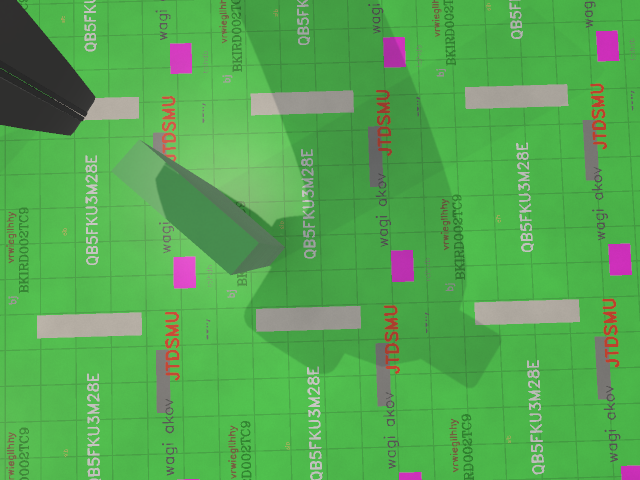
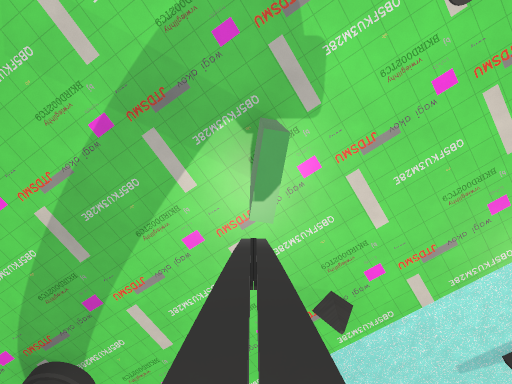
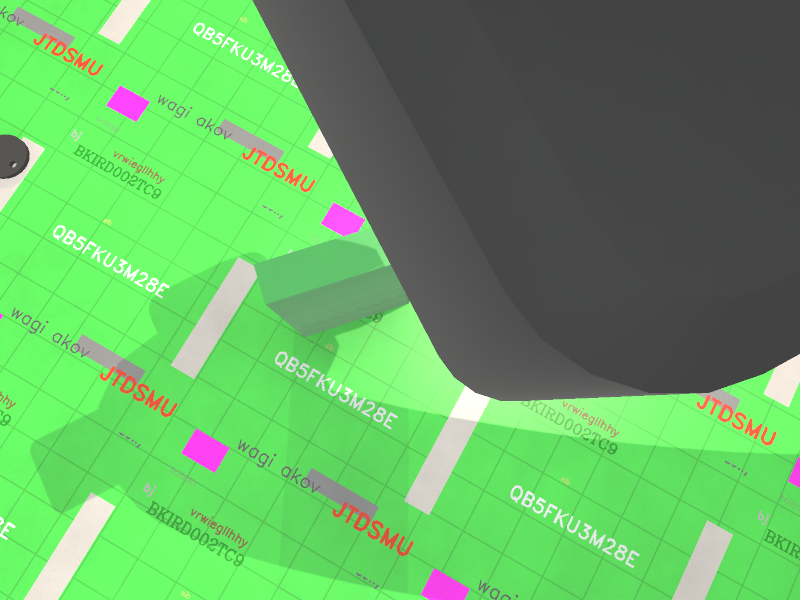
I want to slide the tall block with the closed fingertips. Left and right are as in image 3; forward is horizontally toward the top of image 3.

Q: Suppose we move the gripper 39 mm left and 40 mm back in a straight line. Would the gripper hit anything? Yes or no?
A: No
